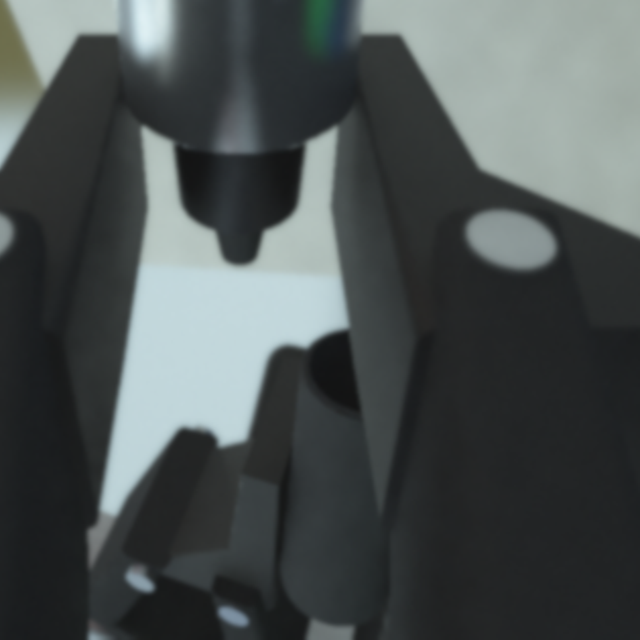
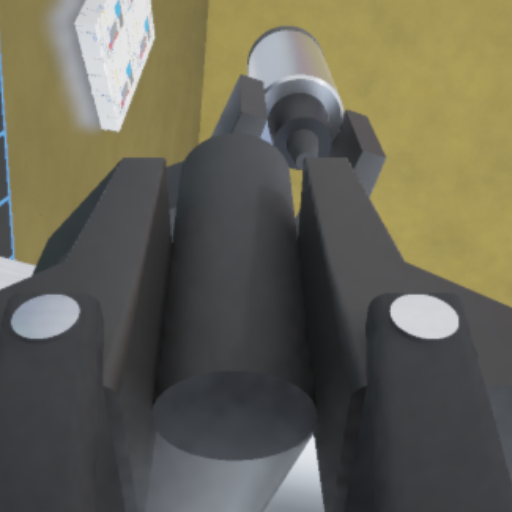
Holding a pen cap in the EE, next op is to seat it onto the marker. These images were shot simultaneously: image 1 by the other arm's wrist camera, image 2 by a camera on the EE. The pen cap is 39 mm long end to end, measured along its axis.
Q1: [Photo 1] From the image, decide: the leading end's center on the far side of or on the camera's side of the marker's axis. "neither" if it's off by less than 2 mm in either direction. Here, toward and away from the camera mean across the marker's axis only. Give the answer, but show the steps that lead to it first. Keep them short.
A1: Photo 1: leading end at (366, 369), marker at (239, 252)
Photo 2: leading end at (235, 179), marker at (306, 161)
Let g be the gap along the axis, d the offset away from photo 1's camera, and s the offset to the right in photo 1
s ≈ 14.6 mm
In photo 1 it looks 14.0 mm out along the axis: 0.73 g - 0.67 d + 0.09 s = 14.0
In photo 2 it looks -10.4 mm across the axis (right is positive): 0.44 d - 0.9 s = -10.4
Solving: g = 23.1 mm, d = 6.2 mm
Answer: far side
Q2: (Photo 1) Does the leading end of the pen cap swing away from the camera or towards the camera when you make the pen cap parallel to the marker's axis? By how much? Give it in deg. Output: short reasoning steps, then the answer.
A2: Leading end at (366, 369)
30 mm back along its center line: (341, 532)
If it were straight, that would be at (346, 507)
The difference has a component of 26.6 px towards the camera
At about 6.82 px/mm, that's 26.6 / 6.82 = 3.9 mm
Its back end leans asin(3.9 / 30) = 7° that way, so its leading end points away from the camera
Answer: 7 degrees towards
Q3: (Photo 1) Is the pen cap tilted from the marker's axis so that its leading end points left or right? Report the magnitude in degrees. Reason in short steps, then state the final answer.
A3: Leading end at (366, 369)
30 mm back along its center line: (341, 532)
If it were straight, that would be at (346, 507)
The difference has a component of 5.0 px left
At about 7.18 px/mm, that's 5.0 / 7.18 = 0.7 mm
Its back end leans asin(0.7 / 30) = 1° that way, so its leading end points right
Answer: 1 degree right
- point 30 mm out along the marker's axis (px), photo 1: (239, 436)
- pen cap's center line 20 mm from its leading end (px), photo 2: (234, 279)
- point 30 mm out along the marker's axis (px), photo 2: (327, 258)
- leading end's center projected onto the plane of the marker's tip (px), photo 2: (235, 116)
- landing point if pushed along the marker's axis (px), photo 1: (387, 224)
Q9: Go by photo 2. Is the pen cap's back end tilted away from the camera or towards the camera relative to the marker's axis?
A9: away
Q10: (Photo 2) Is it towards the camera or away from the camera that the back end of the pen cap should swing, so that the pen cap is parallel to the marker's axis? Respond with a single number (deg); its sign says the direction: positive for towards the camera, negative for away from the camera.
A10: 7
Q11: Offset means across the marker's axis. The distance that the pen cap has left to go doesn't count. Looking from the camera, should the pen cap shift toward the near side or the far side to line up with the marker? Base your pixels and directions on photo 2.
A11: Far side
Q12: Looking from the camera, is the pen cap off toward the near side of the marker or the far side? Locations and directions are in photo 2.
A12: Near side
